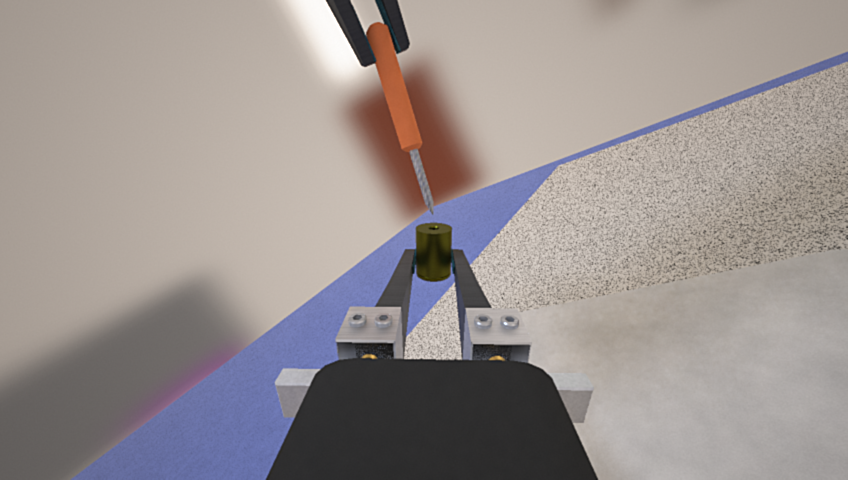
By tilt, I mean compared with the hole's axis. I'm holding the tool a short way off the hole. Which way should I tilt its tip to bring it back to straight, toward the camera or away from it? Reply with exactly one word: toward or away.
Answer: away

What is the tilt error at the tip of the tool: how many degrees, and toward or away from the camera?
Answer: 8° toward the camera

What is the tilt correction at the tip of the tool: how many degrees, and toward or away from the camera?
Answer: 8° away from the camera

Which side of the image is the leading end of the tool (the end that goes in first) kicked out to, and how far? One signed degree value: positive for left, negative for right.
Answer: -17°

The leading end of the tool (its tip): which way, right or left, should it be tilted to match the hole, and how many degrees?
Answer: Left, 17°
